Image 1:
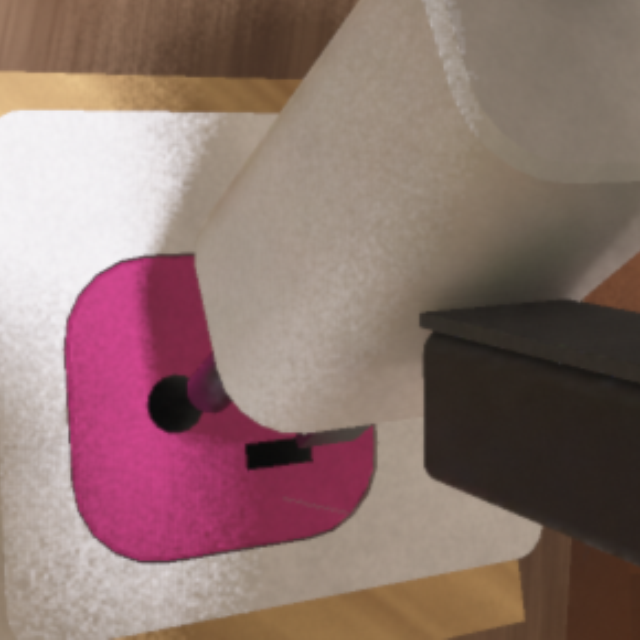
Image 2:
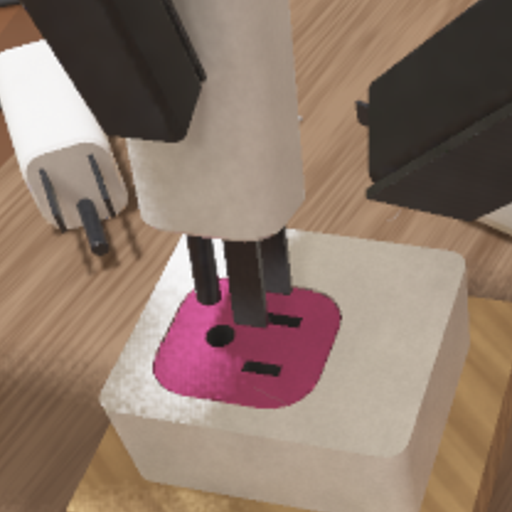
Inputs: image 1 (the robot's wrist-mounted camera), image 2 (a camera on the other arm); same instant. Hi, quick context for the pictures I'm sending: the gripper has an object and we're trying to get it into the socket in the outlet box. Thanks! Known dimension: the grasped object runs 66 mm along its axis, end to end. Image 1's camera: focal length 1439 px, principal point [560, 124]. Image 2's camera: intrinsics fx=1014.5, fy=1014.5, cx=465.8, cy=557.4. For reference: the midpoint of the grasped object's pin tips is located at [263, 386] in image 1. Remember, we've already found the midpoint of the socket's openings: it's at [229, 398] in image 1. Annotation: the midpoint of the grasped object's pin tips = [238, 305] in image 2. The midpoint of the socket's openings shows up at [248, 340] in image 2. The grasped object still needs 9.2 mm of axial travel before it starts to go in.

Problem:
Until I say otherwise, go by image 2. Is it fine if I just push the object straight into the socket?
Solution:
Not yet. Swing the object's back end 9° left and 14° toward the camera, pivoting on its leading end. Then push it straight in.
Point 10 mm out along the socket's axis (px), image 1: [266, 390]
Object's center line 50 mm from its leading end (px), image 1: [491, 141]
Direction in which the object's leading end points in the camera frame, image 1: [-0.50, 0.51, 0.70]
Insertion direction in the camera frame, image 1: [-0.56, 0.23, 0.80]
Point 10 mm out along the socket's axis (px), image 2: [236, 303]
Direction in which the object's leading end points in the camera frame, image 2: [-0.03, 0.73, 0.69]
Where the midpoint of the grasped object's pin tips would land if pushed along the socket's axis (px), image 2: [249, 338]
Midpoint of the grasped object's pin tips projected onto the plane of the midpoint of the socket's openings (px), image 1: [230, 393]
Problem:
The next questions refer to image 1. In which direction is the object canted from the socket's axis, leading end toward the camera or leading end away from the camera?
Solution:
Toward
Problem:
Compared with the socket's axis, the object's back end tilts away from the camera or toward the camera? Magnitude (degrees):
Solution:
Away, 2°
